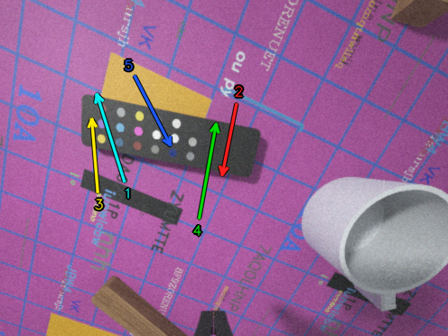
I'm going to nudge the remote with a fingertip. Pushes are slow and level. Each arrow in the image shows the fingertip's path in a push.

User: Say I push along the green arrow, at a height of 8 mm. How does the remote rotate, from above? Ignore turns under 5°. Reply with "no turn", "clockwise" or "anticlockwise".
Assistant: anticlockwise

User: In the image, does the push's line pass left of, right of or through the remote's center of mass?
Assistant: Right of it

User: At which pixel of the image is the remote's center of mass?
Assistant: (171, 138)

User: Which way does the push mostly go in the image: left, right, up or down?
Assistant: up

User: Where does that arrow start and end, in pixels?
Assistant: From (199, 218) to (216, 124)
